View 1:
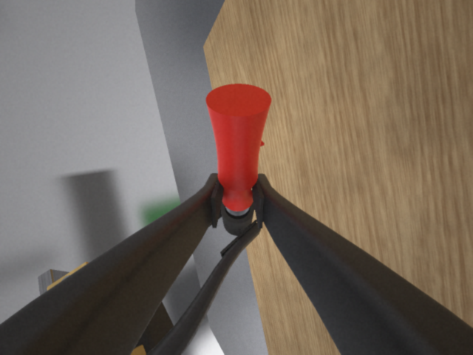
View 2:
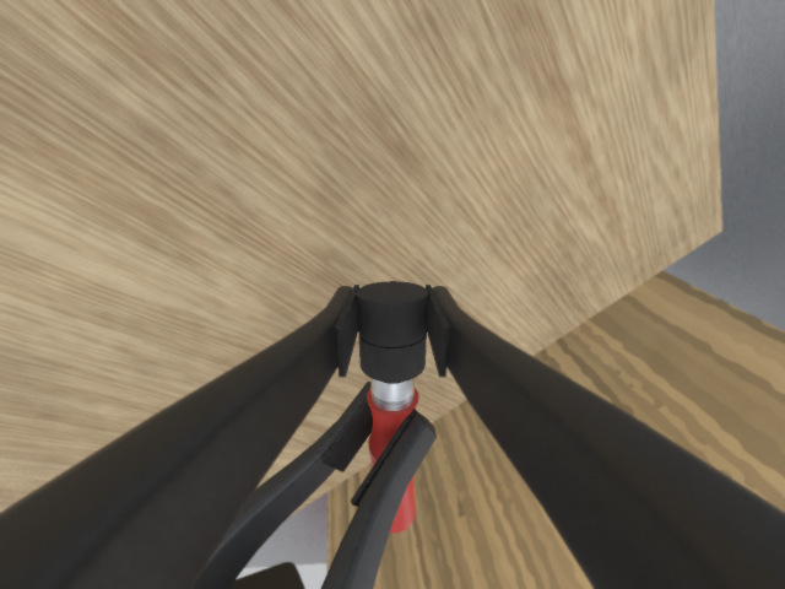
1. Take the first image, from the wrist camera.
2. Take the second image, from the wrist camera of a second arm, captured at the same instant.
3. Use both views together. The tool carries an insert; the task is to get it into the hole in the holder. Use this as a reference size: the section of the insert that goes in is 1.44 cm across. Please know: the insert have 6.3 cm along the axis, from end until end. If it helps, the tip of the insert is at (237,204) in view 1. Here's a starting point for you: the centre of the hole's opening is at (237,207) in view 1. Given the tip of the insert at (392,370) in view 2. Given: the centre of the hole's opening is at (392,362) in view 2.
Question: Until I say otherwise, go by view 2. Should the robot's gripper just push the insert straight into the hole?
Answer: Yes. It's lined up and straight, so guide it straight in.
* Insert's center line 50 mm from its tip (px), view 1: (238,137)
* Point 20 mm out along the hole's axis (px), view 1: (237,189)
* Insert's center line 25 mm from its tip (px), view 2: (393,431)
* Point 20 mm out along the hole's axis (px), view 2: (393,412)
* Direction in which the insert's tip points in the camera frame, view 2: [-0.01, -0.95, -0.31]
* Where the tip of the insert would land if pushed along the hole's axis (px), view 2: (392,362)
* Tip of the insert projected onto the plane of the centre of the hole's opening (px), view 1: (237,207)
